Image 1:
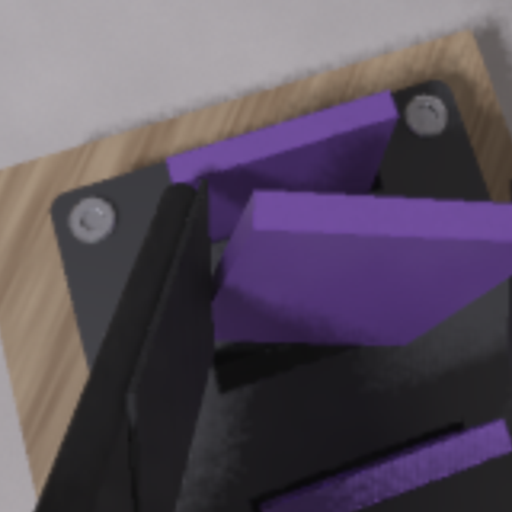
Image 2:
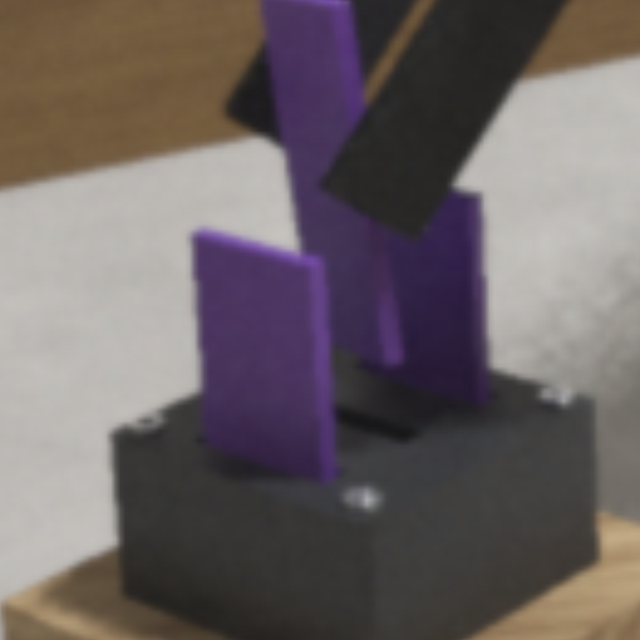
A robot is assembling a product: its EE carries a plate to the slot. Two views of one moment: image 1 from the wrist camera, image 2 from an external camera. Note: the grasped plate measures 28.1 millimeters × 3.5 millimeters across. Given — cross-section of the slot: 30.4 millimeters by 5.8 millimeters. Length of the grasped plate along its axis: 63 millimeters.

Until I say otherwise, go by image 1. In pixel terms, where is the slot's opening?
(319, 335)

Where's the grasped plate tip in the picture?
(300, 329)

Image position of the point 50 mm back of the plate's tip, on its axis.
(380, 247)

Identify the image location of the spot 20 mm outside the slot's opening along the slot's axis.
(326, 318)

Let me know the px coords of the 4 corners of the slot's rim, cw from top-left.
(209, 351), (413, 281), (426, 320), (220, 393)

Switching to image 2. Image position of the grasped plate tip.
(357, 349)

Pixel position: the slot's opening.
(349, 416)

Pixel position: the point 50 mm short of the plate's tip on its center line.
(314, 69)

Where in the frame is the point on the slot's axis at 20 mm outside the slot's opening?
(343, 309)

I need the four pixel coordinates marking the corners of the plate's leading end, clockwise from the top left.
(312, 336), (329, 331), (404, 362), (386, 368)

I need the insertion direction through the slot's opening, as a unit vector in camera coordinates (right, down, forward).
[0.04, 0.97, 0.25]

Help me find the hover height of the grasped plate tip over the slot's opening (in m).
0.0135 m

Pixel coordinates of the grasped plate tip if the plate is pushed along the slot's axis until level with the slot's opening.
(361, 421)

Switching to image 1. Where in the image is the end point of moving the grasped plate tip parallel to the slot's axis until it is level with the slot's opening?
(296, 340)

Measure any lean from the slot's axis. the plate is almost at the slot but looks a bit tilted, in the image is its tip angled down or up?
its tip is angled down.

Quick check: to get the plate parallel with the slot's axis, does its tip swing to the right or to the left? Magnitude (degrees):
right, 7 degrees

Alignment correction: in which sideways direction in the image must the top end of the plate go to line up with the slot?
Left

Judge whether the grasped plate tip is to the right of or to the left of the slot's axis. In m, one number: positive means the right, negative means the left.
-0.0032

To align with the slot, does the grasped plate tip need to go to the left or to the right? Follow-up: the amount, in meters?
right, 0.0032 m

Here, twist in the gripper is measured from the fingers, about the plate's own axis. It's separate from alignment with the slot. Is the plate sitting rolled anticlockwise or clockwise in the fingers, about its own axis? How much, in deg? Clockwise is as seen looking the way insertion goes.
0 degrees

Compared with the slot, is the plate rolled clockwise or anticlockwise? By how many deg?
clockwise, 19 degrees

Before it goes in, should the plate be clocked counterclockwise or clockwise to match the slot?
counterclockwise

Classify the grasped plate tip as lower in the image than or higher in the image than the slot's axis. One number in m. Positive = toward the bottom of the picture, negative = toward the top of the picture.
+0.0006

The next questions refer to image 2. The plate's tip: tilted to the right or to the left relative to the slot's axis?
right

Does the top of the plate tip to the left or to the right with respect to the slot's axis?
left
